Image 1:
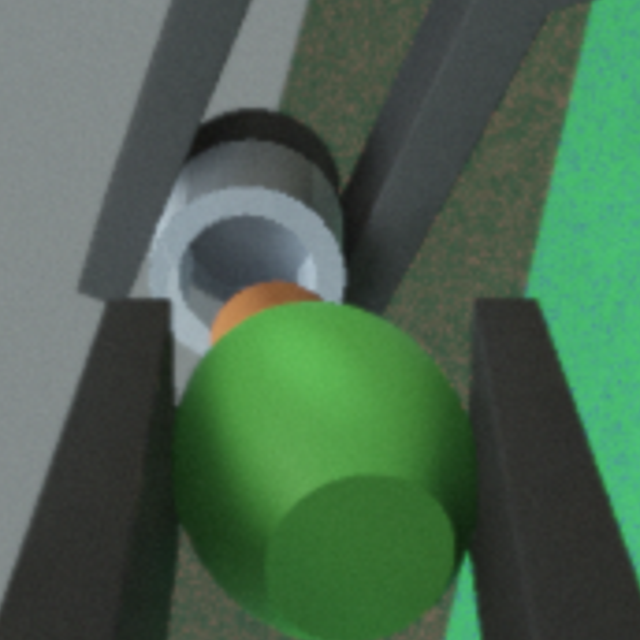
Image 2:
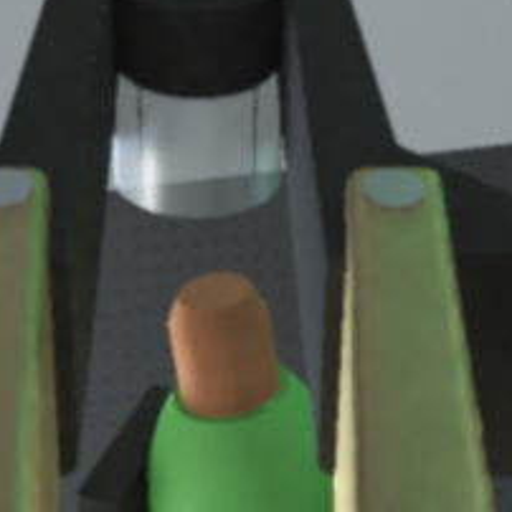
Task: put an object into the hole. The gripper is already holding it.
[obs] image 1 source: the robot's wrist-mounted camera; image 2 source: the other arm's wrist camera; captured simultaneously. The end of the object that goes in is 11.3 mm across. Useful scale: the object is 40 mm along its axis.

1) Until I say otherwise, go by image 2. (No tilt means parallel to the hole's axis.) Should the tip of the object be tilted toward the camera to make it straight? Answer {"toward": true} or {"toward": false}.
{"toward": true}

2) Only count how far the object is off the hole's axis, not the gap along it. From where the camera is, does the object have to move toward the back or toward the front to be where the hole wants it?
back

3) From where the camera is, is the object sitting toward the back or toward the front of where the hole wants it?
front

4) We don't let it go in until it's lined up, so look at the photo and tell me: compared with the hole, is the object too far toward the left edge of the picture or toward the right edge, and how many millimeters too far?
Toward the right edge, 1.8 mm

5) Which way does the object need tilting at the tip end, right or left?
Right

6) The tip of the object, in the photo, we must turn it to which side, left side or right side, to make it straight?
right

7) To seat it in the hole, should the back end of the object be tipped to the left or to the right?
left
